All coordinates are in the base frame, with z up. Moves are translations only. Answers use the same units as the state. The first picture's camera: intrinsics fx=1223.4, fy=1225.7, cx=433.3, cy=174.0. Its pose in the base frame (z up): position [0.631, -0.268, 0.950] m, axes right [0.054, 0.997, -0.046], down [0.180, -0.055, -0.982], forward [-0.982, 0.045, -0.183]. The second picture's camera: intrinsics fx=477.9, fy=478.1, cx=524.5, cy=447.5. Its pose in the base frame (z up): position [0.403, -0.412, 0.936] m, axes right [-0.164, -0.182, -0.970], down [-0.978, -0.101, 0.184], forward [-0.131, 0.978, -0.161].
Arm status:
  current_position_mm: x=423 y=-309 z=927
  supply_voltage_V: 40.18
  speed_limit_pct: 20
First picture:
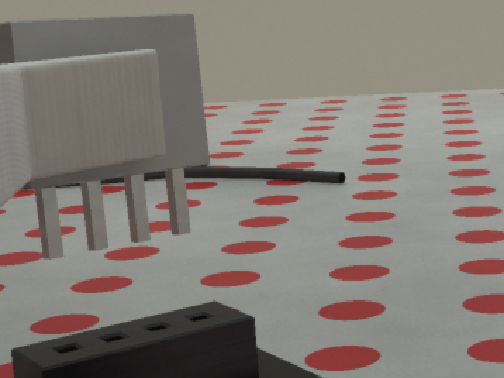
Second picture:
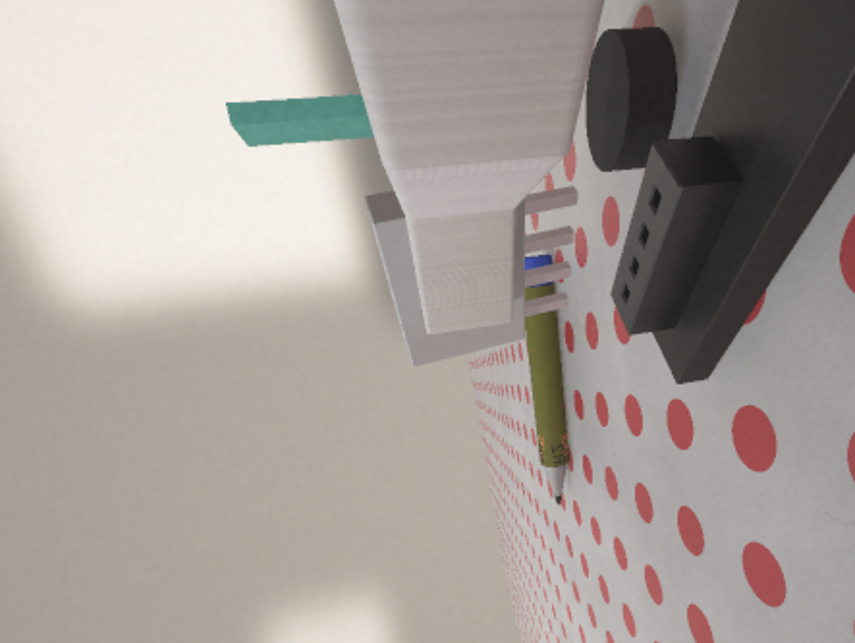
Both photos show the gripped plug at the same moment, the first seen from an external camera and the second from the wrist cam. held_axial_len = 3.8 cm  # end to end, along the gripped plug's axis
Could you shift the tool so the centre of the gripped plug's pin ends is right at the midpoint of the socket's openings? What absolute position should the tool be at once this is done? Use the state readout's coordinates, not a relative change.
x=422 y=-308 z=911
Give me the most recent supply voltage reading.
40.18 V
